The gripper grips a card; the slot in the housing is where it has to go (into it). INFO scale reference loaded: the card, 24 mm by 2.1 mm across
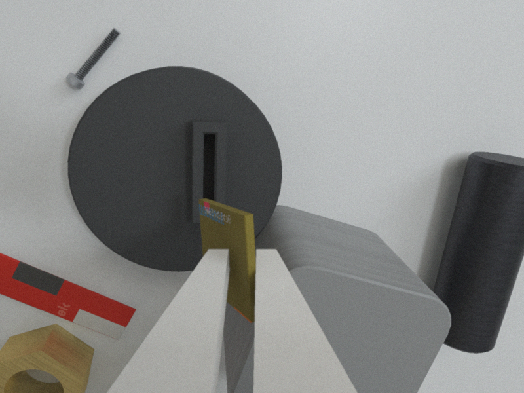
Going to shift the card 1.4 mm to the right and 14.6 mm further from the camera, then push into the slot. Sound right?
No. That move goes the wrong way. Swing the card's back end 19 deg to the left and 11 deg further from the camera, pivoting on its leading end. Twist it 3 deg clockwise, as seen from its back end. Move the card 1.4 mm to the right and 14.6 mm nearer to the camera. Then slide it straight in.
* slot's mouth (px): [208, 175]
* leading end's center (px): [205, 240]
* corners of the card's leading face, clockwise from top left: [198, 199], [205, 198], [211, 281], [204, 282]
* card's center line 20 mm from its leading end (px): [231, 256]
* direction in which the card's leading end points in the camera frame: [-0.44, -0.10, 0.89]
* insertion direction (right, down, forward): [-0.13, -0.31, 0.94]
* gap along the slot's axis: 16.8 mm
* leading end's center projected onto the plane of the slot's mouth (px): [205, 219]
